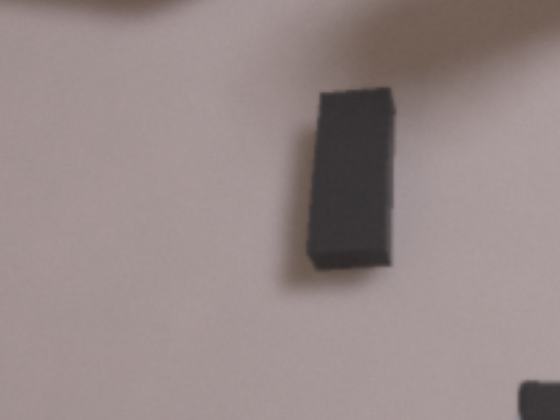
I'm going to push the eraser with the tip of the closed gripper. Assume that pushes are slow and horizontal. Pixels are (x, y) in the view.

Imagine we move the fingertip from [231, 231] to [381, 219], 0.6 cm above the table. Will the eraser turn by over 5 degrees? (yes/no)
yes
